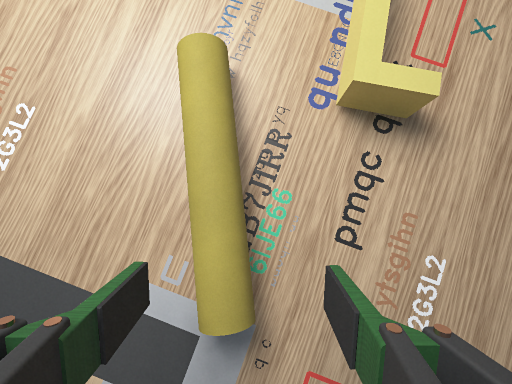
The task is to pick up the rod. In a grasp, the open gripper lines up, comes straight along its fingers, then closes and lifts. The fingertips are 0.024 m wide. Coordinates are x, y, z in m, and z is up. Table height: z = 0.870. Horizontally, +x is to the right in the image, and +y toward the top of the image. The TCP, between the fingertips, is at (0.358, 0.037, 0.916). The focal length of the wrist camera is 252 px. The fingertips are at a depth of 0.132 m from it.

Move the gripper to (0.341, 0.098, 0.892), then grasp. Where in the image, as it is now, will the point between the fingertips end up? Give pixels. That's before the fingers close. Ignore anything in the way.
(213, 178)

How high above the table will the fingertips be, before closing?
0.022 m

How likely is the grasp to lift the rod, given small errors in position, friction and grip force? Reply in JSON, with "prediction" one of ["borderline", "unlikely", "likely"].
{"prediction": "likely"}
